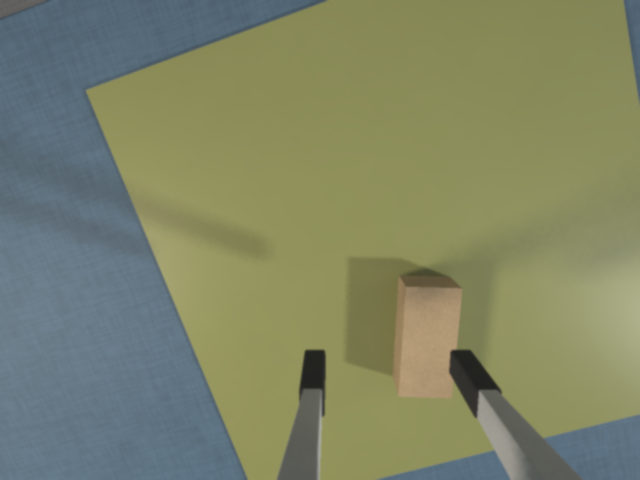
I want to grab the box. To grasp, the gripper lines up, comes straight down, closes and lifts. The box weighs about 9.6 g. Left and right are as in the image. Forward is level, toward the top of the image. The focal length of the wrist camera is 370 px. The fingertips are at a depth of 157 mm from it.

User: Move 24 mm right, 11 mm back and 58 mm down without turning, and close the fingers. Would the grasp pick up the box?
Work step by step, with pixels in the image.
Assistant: Open fingertips: (367, 328) and (458, 328)
Their height above the table: 5 mm
Way in: clear.
The fingers overlap it by 16 mm from their tips.
Width at the pads: 29 mm
Once gripped, the pads press on it head-on.
Weight: about 9.6 g
Center of mass: (424, 335), 2 mm horizontally from the middle of where it's gripped
The pads can hold that.
Answer: Yes

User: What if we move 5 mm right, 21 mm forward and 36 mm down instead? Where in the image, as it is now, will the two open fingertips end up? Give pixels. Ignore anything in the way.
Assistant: (337, 287) and (440, 286)

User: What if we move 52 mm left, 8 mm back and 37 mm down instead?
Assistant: (229, 337) and (327, 337)
